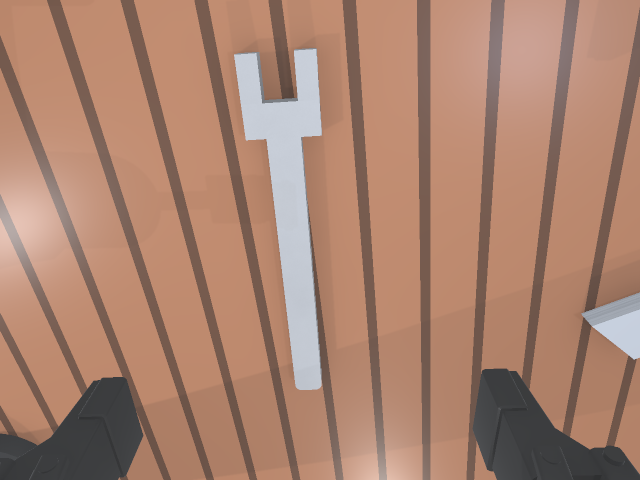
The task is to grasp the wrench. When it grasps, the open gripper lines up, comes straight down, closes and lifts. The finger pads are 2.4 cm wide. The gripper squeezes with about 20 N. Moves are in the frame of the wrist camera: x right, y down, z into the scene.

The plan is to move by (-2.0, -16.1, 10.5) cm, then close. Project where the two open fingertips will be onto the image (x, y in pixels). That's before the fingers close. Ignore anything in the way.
(177, 50) and (374, 42)

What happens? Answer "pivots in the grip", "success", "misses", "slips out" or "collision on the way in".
pivots in the grip

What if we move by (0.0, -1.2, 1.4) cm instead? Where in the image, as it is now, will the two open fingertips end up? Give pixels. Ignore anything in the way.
(152, 360) and (462, 353)

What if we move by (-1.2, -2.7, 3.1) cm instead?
(138, 310) and (418, 303)

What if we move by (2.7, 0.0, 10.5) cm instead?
(261, 337) and (459, 332)
